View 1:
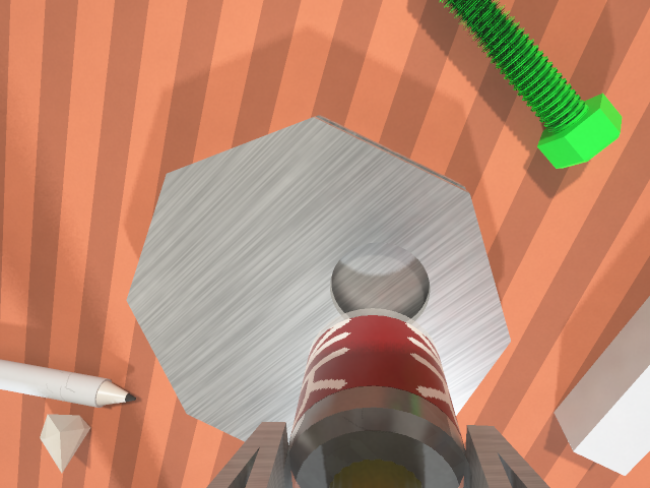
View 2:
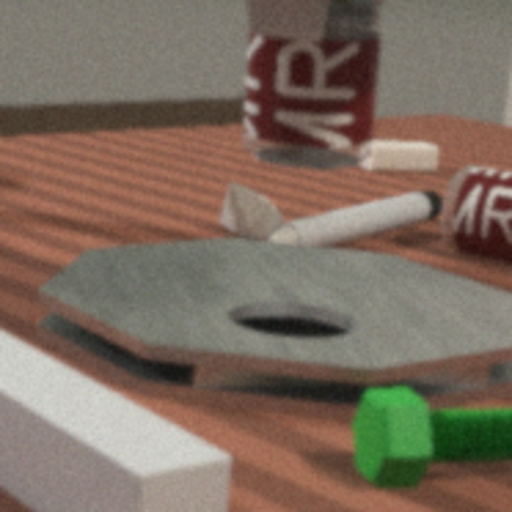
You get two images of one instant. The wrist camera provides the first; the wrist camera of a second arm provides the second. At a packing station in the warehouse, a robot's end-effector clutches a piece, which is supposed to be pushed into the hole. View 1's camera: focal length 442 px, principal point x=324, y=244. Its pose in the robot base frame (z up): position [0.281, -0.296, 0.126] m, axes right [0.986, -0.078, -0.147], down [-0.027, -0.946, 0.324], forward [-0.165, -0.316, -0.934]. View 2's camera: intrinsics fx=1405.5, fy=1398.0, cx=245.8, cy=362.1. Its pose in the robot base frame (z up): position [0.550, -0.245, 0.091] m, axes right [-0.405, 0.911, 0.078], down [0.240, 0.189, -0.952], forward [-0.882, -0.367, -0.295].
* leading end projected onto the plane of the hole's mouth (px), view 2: x=291, y=319
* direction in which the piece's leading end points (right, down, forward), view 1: [0.09, -0.32, 0.94]
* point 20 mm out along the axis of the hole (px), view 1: x=376, y=324
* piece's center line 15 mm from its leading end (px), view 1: x=374, y=410
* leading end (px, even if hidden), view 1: x=373, y=361
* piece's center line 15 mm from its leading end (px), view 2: x=311, y=85
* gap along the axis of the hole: 35.5 mm
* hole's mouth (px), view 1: x=379, y=289
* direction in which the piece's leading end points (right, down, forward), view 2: [-0.05, 0.94, 0.35]
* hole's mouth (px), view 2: x=292, y=319
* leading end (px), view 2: x=306, y=157
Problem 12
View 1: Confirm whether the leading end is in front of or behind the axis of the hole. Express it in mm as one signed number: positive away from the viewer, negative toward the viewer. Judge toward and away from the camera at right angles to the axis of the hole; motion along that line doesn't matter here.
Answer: 0.1
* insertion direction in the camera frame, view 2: [-0.08, 0.95, 0.29]
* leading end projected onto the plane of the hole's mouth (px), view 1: x=378, y=289
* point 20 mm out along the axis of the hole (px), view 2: x=300, y=229
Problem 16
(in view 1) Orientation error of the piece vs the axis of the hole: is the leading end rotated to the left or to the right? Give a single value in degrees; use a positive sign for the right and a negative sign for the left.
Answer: -3
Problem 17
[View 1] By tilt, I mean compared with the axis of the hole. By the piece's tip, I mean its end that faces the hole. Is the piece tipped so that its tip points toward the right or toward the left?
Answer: Its tip points toward the left.
